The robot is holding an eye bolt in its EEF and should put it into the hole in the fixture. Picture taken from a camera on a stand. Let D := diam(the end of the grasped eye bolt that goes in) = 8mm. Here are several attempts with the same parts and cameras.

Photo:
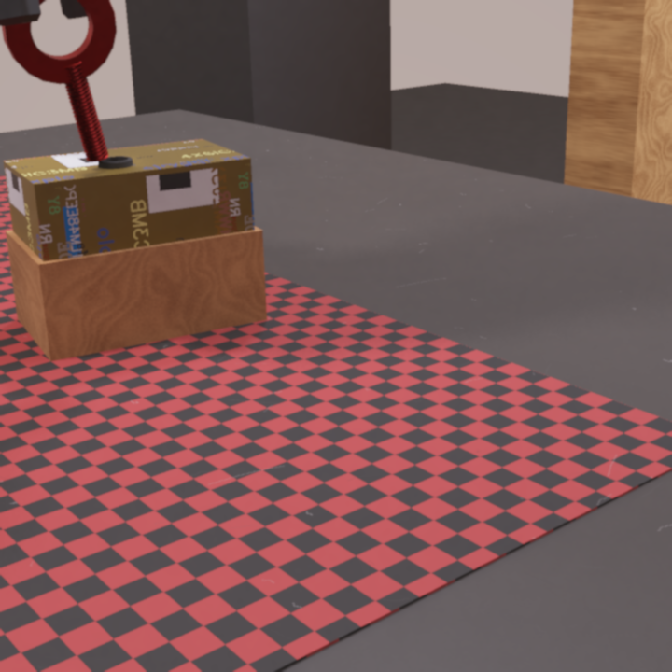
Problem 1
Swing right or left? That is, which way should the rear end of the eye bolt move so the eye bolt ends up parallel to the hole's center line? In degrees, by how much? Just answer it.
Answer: 9.3° right
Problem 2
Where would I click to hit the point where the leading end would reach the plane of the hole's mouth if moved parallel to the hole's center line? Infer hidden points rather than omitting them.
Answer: [98, 161]

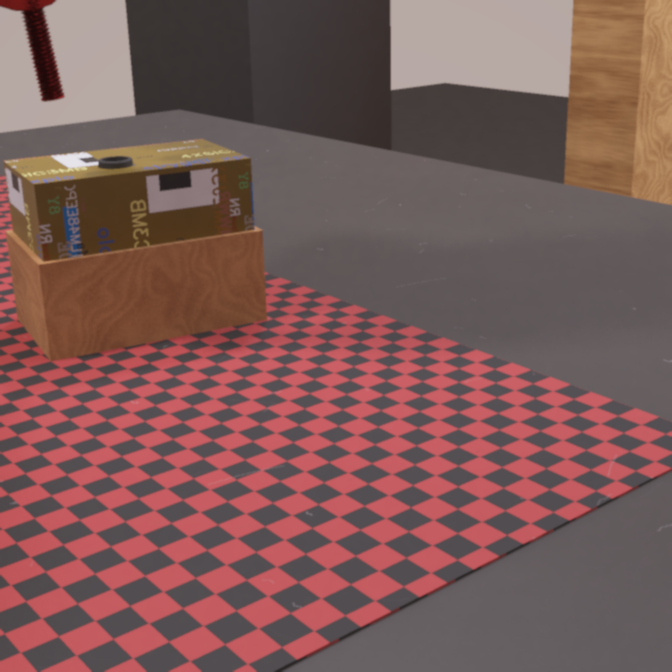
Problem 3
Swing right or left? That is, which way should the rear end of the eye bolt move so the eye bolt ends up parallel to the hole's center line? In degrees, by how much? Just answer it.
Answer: 6.4° right
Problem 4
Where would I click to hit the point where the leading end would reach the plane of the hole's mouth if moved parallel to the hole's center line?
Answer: [61, 169]

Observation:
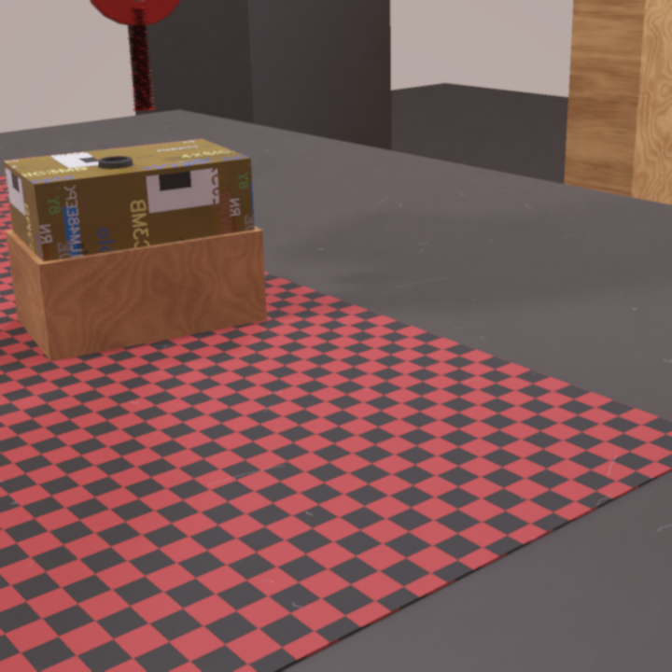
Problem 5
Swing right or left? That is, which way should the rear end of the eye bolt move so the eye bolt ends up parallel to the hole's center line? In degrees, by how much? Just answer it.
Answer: 0.7° left
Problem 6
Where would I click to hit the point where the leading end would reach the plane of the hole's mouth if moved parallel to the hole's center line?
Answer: [147, 154]

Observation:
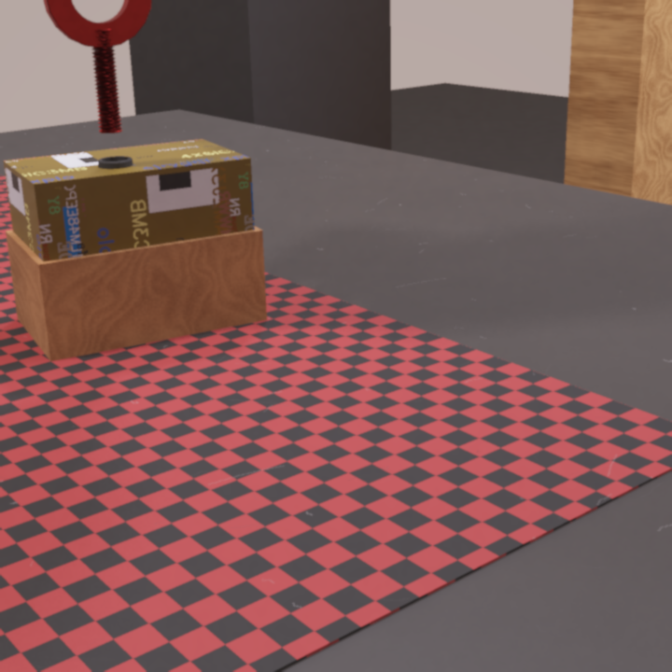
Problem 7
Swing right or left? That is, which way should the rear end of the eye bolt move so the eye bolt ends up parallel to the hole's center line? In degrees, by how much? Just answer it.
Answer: 0.3° left
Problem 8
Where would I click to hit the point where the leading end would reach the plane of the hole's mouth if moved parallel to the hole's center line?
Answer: [113, 159]
